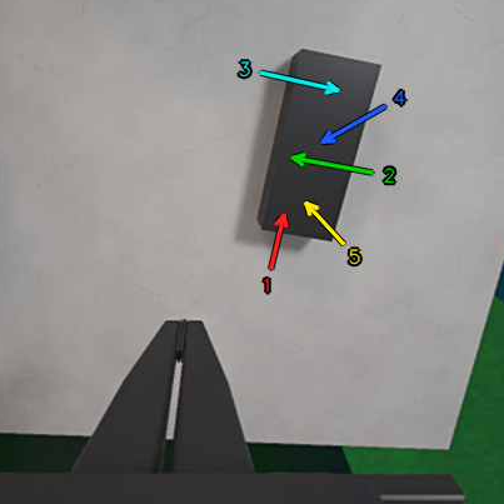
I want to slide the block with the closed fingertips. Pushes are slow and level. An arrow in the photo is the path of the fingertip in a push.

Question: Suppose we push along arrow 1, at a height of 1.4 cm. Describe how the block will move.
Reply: It slides along with almost no turn.
